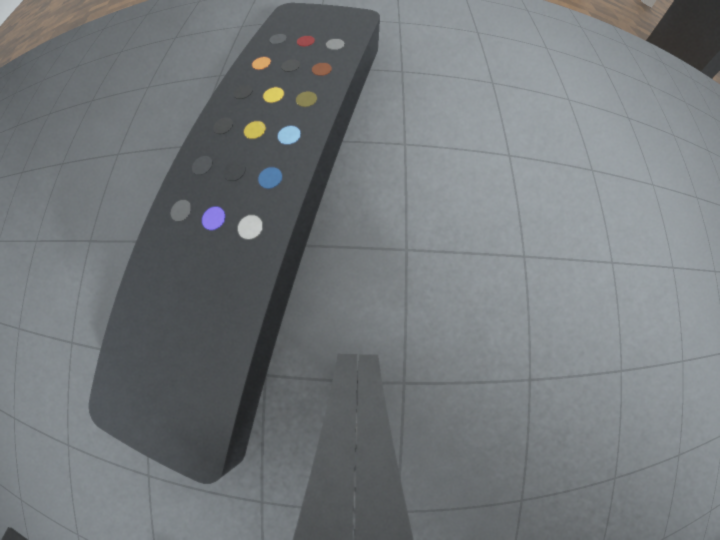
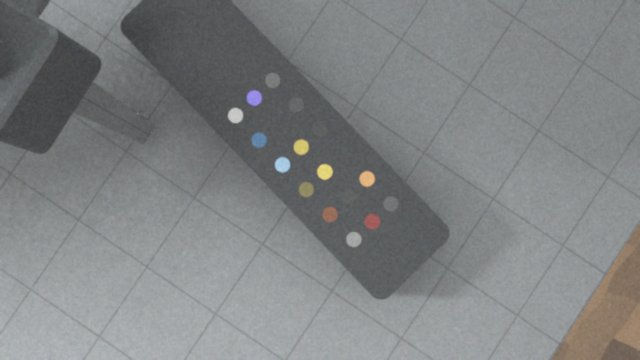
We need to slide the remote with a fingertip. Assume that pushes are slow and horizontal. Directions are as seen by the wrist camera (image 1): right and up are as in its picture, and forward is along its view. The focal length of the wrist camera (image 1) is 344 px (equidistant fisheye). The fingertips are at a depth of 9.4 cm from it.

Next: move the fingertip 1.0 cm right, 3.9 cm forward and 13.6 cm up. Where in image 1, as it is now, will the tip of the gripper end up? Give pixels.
[380, 35]

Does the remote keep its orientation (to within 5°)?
Yes.

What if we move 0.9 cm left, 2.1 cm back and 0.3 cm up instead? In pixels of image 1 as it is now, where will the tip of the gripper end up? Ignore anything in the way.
[318, 380]
